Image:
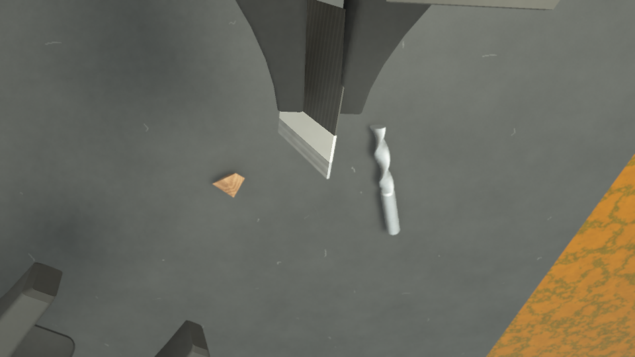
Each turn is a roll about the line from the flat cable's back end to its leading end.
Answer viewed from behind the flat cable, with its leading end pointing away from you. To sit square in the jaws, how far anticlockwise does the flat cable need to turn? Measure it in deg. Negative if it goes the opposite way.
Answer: -29

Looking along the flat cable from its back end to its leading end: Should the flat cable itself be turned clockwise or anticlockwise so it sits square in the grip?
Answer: Clockwise

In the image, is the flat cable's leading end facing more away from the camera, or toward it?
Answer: Away

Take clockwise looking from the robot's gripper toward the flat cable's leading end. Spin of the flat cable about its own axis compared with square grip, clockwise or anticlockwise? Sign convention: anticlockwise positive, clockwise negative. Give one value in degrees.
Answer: +29
